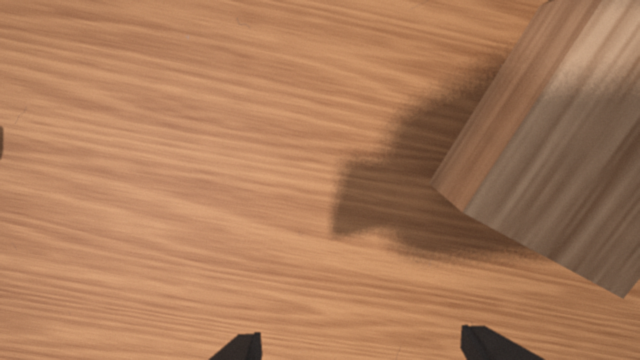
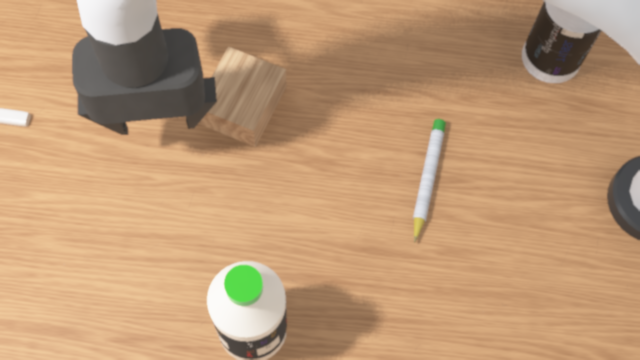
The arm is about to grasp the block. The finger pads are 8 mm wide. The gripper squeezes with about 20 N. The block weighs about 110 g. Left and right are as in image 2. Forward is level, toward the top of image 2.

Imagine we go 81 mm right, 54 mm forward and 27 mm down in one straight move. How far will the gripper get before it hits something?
About 73 mm
